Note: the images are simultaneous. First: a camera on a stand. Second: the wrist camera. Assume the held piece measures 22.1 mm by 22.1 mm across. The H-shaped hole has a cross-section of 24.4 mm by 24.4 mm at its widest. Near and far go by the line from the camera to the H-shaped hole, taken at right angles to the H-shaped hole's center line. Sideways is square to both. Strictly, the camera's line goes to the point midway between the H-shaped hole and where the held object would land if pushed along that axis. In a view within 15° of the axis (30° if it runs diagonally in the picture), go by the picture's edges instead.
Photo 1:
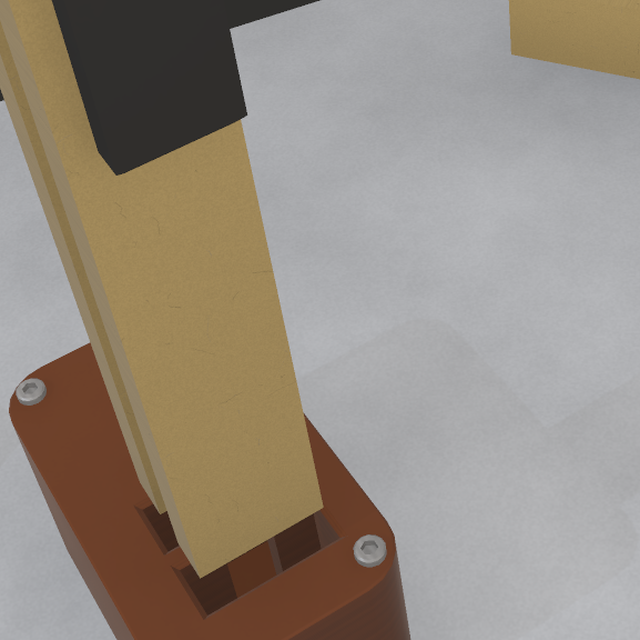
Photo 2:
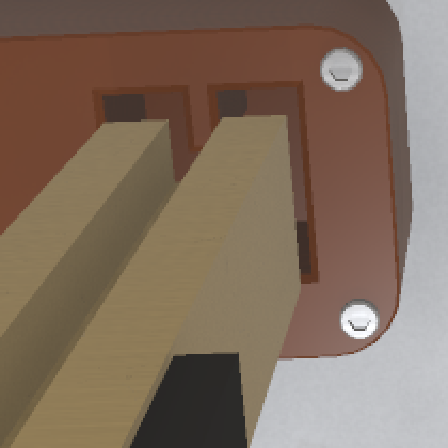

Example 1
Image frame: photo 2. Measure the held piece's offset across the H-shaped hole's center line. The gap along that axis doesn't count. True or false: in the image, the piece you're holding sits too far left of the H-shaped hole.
False
